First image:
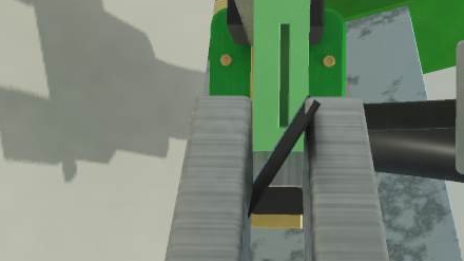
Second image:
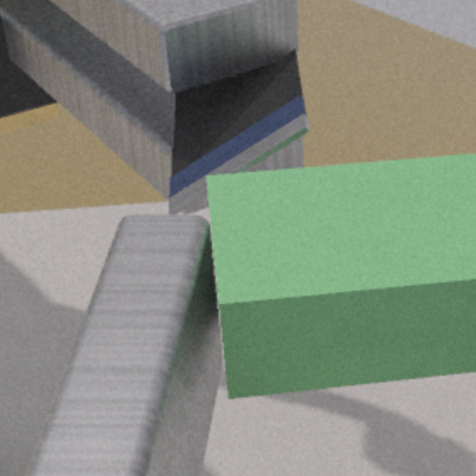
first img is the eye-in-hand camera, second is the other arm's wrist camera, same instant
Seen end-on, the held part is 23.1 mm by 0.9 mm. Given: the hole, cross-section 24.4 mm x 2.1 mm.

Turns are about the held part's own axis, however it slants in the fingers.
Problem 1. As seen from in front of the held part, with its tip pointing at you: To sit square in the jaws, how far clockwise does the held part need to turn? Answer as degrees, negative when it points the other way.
32
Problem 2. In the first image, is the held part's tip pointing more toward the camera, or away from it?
Away
